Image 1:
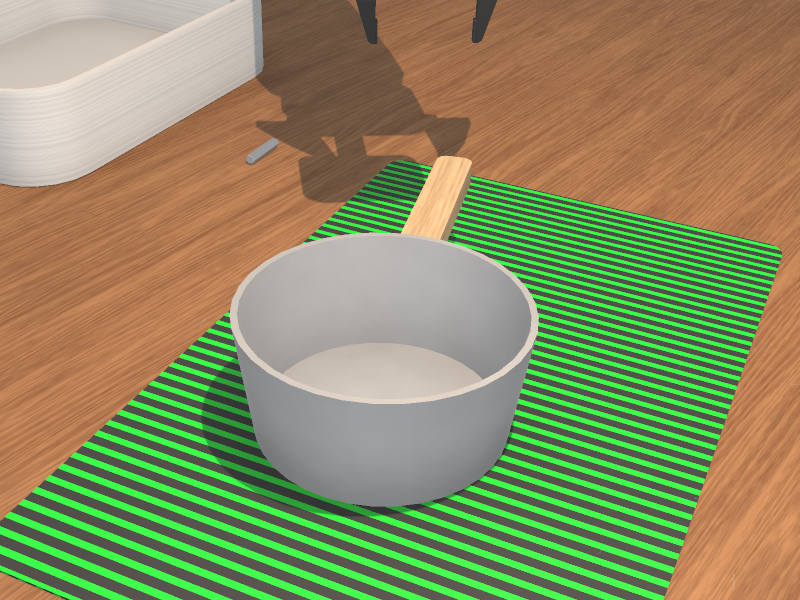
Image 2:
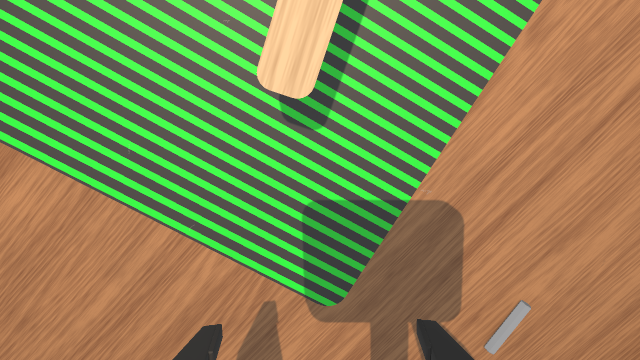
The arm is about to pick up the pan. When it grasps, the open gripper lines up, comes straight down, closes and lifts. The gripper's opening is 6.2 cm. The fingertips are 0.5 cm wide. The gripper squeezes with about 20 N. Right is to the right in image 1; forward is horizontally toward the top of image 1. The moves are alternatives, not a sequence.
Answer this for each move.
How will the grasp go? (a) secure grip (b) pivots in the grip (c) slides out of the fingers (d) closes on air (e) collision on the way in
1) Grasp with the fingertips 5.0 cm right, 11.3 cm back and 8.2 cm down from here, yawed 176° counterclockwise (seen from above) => e
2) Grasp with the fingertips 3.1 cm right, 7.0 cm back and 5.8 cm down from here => c
